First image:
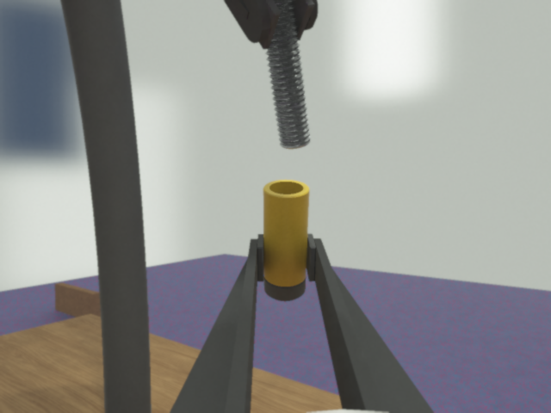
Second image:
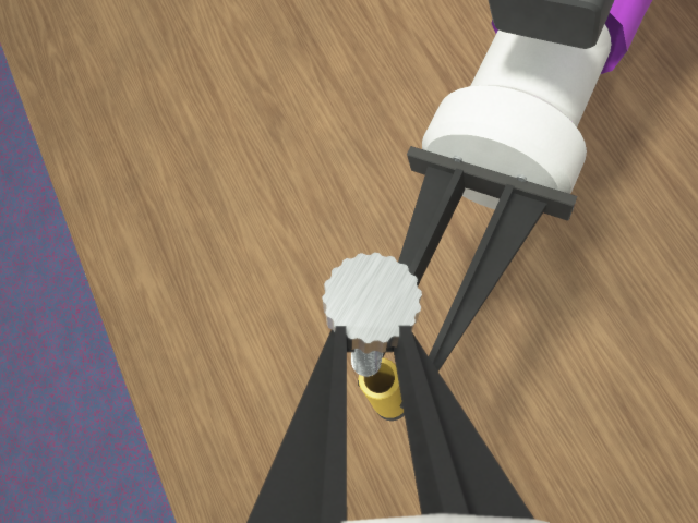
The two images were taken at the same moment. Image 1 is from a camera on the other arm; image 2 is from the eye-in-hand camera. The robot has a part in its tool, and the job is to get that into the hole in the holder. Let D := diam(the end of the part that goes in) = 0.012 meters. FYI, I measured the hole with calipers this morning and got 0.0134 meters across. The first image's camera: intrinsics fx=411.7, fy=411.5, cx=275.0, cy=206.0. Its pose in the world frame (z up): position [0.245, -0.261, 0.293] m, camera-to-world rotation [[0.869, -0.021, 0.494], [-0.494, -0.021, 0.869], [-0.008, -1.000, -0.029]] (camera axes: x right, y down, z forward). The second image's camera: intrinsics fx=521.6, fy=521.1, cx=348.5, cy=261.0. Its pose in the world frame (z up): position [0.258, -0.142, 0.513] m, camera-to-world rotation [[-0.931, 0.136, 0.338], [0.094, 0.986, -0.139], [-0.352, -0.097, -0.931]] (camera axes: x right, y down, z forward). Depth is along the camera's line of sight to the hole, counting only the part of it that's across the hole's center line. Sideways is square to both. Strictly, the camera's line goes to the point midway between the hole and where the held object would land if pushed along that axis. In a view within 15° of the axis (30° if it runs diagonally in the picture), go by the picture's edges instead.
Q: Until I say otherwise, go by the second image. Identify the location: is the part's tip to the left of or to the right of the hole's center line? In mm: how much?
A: 1.9 mm left

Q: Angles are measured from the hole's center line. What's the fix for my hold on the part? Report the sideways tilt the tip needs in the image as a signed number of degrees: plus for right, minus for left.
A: 9°

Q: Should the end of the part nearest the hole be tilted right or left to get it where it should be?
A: right

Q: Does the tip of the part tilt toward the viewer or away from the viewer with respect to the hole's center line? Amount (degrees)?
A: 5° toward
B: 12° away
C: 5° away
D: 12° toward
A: C

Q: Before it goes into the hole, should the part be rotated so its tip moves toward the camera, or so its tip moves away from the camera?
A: It should be rotated so its tip moves toward the camera.

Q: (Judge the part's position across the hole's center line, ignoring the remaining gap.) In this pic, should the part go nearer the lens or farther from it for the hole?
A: Nearer

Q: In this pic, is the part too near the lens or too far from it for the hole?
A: Too far
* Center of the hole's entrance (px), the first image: (286, 187)
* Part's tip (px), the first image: (295, 143)
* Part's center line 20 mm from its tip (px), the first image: (288, 89)
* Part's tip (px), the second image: (366, 362)
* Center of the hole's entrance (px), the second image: (379, 377)
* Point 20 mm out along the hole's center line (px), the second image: (372, 364)
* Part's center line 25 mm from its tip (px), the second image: (368, 341)
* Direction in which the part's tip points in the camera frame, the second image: [0.00, 0.47, 0.88]
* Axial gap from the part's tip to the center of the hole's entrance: 17.8 mm
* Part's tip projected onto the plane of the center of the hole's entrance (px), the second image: (372, 374)
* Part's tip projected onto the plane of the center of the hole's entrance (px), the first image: (294, 187)

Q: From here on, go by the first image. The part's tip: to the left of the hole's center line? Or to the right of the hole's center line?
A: Right

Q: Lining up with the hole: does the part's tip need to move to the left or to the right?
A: Left
